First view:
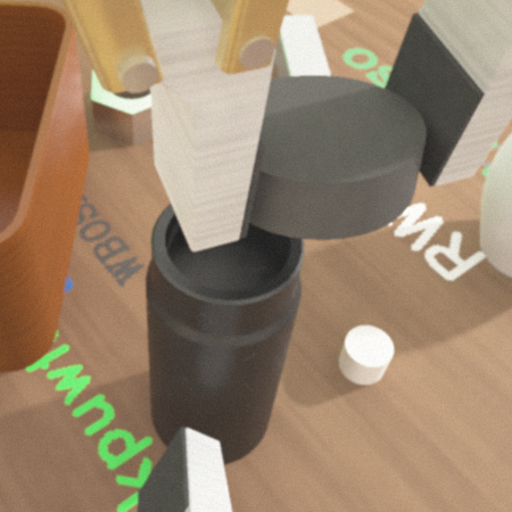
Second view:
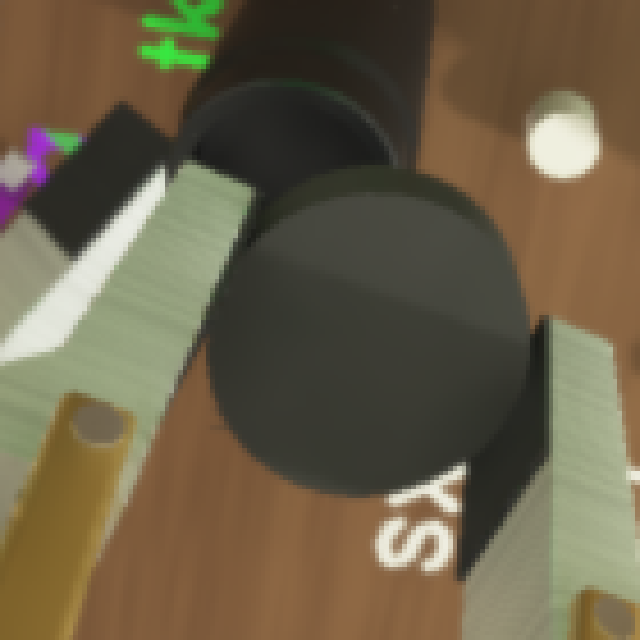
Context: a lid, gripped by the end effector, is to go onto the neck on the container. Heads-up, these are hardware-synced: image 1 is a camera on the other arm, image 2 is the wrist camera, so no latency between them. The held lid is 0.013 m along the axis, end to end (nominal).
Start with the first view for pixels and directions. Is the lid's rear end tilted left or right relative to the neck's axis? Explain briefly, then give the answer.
Leading end at (313, 178)
10 mm back along its center line: (317, 134)
If it were straight, that would be at (322, 140)
The difference has a component of 5.3 px left
At about 5.36 px/mm, that's 5.3 / 5.36 = 1.0 mm
Its rear end leans asin(1.0 / 10) = 6° that way, so its leading end points right
=> Left
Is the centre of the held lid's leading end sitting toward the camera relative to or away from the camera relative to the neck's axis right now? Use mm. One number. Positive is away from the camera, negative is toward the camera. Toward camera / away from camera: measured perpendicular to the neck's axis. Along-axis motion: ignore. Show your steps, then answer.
The first view: leading end at (313, 178), neck at (227, 239)
The second view: leading end at (372, 307), neck at (283, 190)
Let g be the gap along the axis, d the offset away from the first view's camera, and s the offset to the right in the first view
s ≈ 15.2 mm
In the first view it looks 13.8 mm out along the axis: 0.64 g + 0.77 d - 0.06 s = 13.8
In the second view it looks 11.1 mm out along the axis: 0.47 g - 0.69 d + 0.55 s = 11.1
Solving: g = 15.3 mm, d = 6.4 mm
=> 6.4
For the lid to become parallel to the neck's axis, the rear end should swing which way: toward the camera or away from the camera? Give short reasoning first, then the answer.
Leading end at (313, 178)
10 mm back along its center line: (317, 134)
If it were straight, that would be at (322, 140)
The difference has a component of 5.8 px away from the camera
At about 3.53 px/mm, that's 5.8 / 3.53 = 1.6 mm
Its rear end leans asin(1.6 / 10) = 9° that way, so its leading end points toward the camera
=> Toward
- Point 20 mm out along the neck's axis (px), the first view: (234, 172)
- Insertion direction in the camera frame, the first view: [-0.02, 0.64, 0.77]
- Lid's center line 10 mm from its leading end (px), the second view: (372, 338)
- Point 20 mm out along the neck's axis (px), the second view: (258, 262)
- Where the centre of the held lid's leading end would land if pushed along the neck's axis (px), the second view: (382, 249)
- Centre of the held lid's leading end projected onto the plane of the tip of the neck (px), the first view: (302, 228)
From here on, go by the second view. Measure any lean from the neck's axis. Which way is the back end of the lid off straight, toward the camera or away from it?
Toward the camera, by 11°.
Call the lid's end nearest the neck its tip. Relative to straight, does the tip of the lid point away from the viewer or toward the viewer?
away
